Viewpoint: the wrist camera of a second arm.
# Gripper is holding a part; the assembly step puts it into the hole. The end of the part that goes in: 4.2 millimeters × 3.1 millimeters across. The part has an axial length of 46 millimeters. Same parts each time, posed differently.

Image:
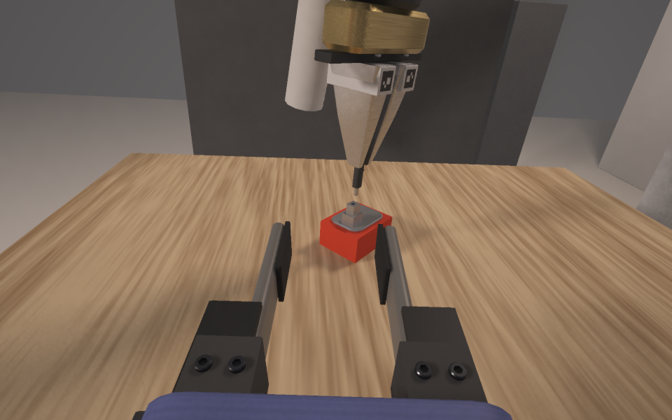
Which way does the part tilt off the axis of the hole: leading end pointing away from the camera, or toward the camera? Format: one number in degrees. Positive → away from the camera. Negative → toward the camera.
0
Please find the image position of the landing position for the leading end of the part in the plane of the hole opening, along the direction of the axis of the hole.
(354, 204)
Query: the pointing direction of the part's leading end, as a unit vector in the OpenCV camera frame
[-0.07, 0.88, 0.46]

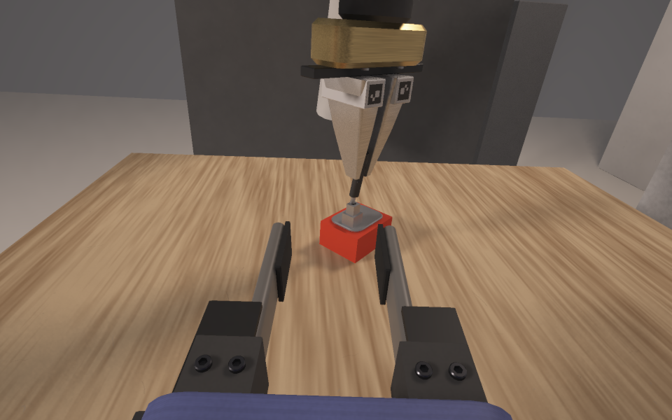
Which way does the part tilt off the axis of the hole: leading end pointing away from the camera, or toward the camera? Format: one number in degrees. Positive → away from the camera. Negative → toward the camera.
8
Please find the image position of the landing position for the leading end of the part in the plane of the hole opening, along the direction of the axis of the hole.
(352, 203)
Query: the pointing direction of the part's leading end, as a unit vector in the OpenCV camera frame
[-0.15, 0.80, 0.59]

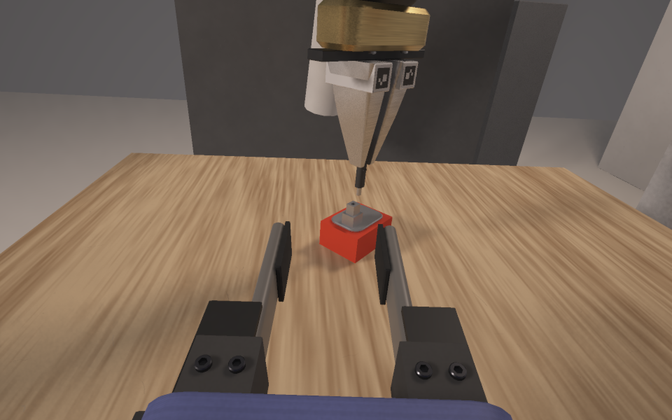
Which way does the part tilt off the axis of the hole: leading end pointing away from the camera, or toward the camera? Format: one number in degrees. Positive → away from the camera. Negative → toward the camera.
0
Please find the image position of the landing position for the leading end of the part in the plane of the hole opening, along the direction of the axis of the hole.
(357, 205)
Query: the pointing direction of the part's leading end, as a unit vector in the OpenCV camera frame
[-0.06, 0.88, 0.46]

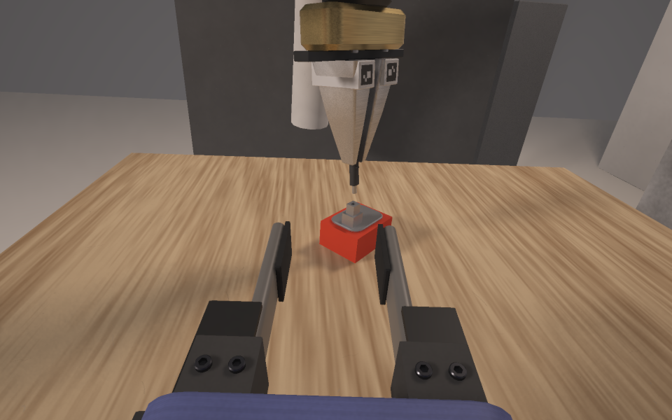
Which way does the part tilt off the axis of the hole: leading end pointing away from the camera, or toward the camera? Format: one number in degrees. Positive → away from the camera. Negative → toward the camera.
-4
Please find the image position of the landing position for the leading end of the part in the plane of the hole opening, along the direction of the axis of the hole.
(353, 202)
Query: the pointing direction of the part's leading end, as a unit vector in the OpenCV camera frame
[0.04, 0.92, 0.39]

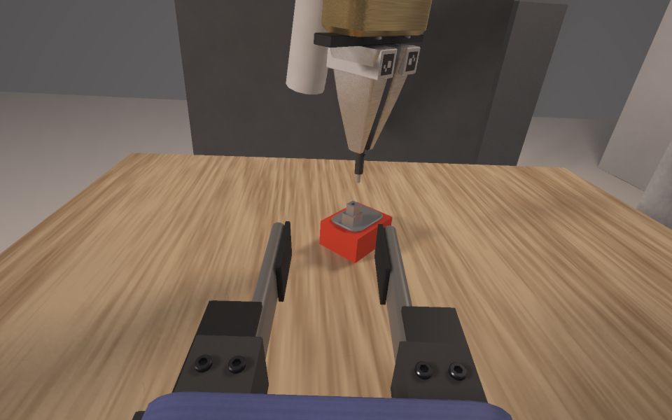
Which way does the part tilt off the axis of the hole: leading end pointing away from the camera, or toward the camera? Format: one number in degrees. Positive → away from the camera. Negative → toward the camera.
-3
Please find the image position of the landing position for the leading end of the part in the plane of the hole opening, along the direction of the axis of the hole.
(356, 203)
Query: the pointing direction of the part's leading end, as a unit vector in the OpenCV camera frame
[-0.03, 0.92, 0.40]

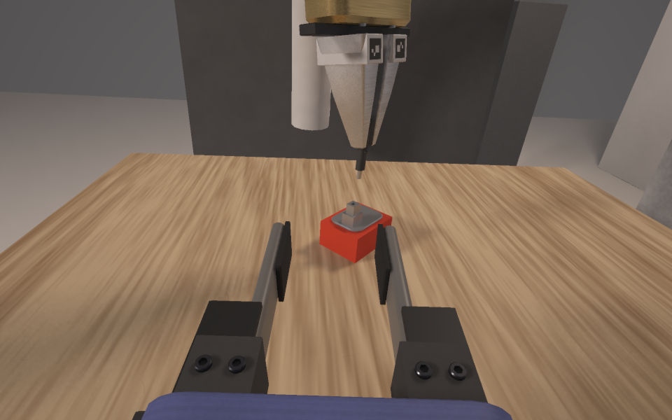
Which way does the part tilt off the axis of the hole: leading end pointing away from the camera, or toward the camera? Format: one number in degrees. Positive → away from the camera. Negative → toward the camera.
-2
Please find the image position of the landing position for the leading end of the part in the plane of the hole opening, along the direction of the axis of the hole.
(356, 204)
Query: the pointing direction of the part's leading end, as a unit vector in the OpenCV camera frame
[-0.09, 0.90, 0.42]

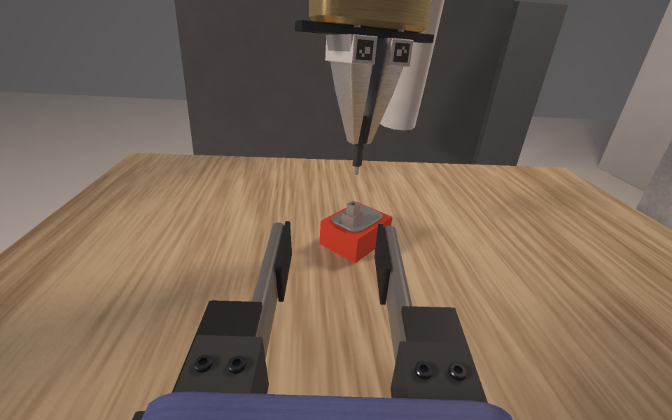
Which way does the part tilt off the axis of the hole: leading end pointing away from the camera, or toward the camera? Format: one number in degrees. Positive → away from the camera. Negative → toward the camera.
-4
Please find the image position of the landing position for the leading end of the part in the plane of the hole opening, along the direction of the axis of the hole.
(353, 198)
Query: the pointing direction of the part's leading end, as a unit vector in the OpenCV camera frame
[-0.06, 0.92, 0.39]

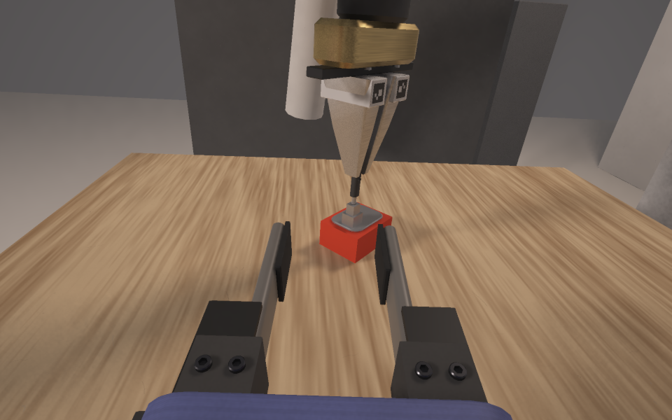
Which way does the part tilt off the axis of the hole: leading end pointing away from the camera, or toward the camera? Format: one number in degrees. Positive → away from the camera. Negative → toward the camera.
0
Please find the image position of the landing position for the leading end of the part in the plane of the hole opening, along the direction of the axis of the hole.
(353, 203)
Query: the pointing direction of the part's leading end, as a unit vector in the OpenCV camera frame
[-0.06, 0.89, 0.46]
